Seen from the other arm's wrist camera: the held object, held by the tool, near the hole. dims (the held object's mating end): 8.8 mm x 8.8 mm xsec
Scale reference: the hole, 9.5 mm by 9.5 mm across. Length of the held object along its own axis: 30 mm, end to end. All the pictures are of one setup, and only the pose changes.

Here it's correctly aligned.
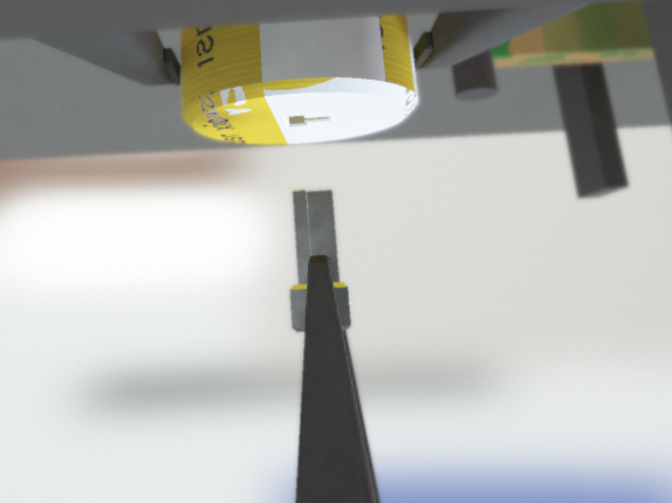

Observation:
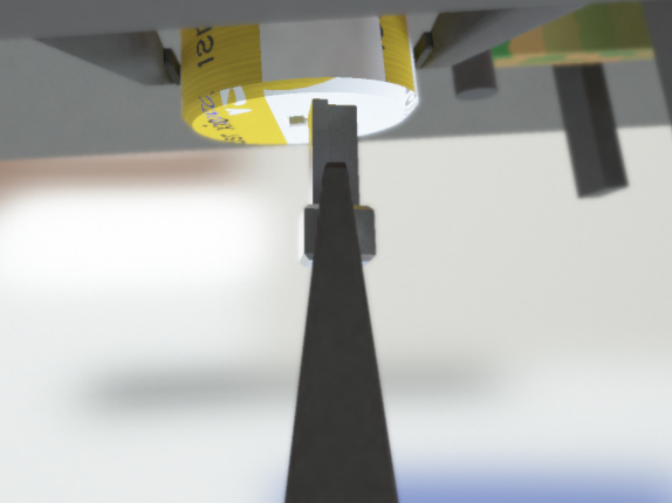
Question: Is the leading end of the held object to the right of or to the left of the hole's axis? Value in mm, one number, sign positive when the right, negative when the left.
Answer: 5.4

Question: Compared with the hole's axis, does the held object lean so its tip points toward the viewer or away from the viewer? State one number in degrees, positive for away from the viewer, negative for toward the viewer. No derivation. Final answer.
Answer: 5

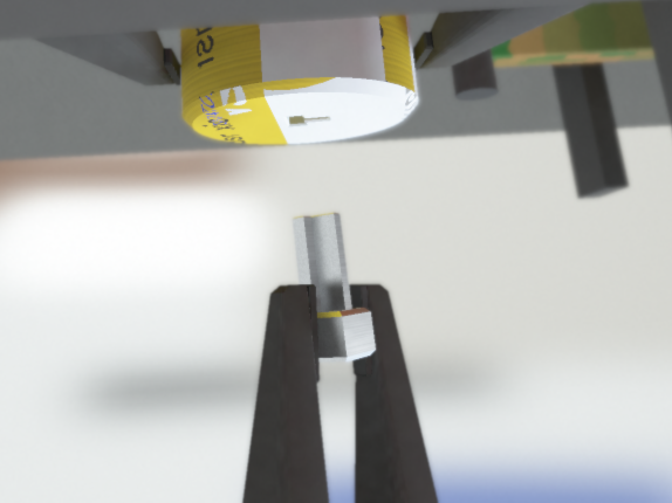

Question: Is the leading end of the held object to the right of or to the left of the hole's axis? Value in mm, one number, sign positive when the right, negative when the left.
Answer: 1.0

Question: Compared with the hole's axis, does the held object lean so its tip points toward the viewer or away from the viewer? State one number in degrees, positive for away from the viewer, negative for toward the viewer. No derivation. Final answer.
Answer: 0

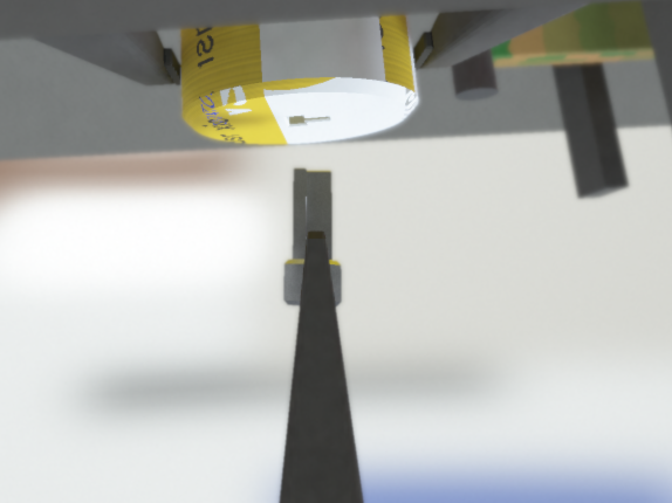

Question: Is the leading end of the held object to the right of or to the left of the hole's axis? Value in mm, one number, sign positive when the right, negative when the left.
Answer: 0.2

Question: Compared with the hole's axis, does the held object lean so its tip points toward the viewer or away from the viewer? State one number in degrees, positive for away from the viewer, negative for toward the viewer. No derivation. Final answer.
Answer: 0

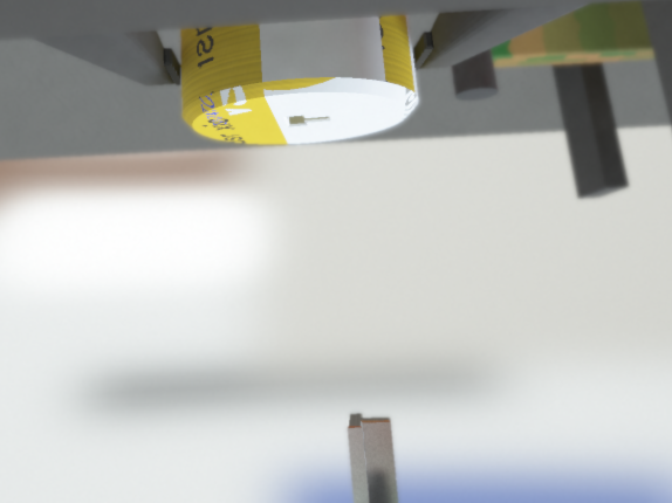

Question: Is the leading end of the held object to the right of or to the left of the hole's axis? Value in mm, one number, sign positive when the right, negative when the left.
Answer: 8.1

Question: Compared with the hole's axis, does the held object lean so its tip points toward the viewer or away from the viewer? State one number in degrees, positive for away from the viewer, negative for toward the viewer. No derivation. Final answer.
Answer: -7
